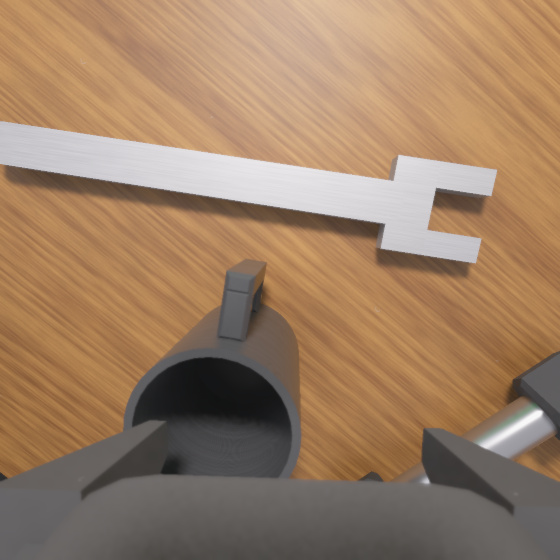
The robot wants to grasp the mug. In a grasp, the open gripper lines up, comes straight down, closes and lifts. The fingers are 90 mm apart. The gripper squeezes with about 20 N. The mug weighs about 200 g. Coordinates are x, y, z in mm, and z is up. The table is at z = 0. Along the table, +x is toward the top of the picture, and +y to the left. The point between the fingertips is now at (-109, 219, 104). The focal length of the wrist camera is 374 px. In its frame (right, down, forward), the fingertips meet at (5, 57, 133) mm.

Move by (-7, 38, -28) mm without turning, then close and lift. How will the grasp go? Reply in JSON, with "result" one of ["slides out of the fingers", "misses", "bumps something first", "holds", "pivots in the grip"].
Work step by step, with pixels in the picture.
Open fingertips: (104, 414) and (309, 419)
Their height above the table: 76 mm
Way in: clear.
The fingers overlap it by 18 mm from their tips.
Width at the pads: 69 mm
Once gripped, the pads press on it head-on.
Weight: about 200 g
Center of mass: (235, 368), 9 mm horizontally from the middle of where it's gripped
The pads can hold that.
Answer: {"result": "holds"}

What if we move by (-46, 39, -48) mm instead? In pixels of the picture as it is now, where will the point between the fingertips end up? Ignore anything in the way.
(216, 470)

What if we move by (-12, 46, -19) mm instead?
(182, 439)

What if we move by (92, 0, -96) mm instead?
(295, 197)

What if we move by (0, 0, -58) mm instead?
(293, 376)

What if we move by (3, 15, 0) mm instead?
(250, 430)

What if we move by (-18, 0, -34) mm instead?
(293, 435)

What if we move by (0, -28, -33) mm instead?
(358, 399)
